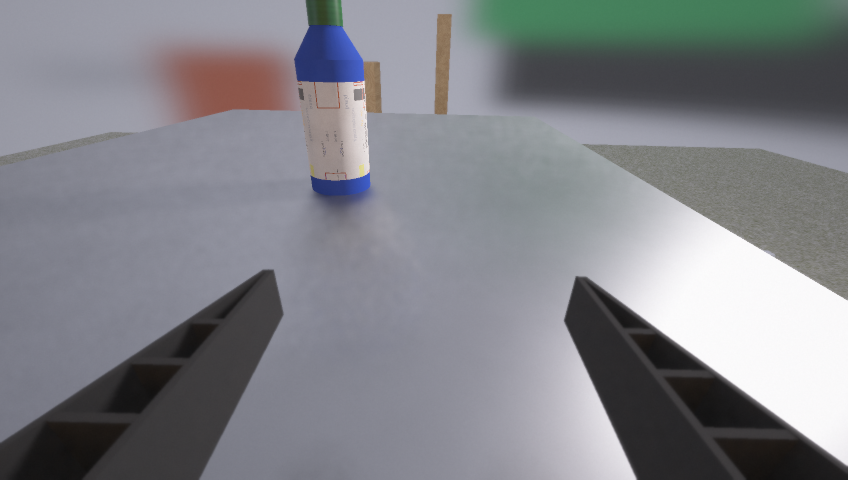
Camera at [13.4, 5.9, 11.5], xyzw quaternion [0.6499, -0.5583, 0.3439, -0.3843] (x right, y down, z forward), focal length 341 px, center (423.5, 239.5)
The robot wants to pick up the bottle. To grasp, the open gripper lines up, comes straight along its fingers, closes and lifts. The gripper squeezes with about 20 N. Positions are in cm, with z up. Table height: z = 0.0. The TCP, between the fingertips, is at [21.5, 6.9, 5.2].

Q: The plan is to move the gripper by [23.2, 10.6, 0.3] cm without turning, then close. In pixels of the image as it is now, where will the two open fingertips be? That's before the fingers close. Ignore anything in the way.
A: [299, 129] and [392, 131]

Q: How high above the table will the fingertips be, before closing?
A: 5.5 cm

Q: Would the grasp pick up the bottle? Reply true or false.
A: true
